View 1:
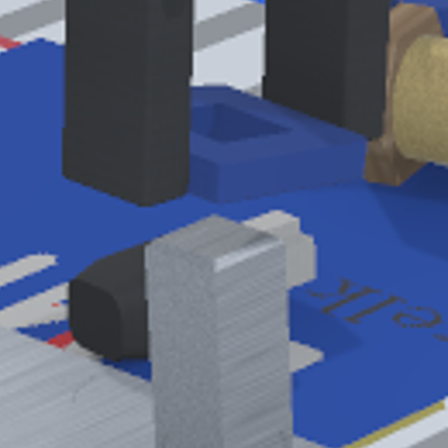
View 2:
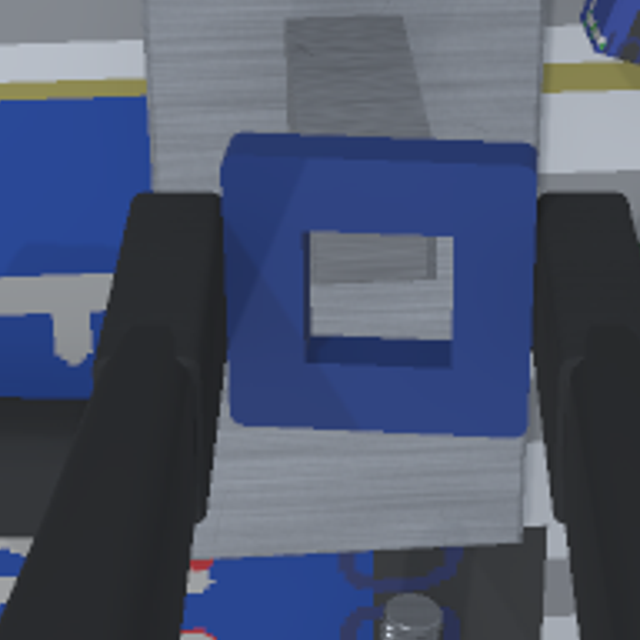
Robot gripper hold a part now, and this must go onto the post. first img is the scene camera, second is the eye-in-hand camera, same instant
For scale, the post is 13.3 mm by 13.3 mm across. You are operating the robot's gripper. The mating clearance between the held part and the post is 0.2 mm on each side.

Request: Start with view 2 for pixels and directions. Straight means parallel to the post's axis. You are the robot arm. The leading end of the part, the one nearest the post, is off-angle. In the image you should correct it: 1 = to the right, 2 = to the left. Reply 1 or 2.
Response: 2
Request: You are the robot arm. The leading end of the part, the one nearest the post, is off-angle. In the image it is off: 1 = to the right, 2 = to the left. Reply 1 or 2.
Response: 1
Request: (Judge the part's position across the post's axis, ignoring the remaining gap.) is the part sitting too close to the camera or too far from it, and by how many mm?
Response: too close to the camera, 1.3 mm
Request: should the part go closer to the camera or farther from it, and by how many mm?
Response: farther from the camera, 1.3 mm
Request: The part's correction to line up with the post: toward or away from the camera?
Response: Away
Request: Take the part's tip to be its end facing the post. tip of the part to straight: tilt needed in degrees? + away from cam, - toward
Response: -4°
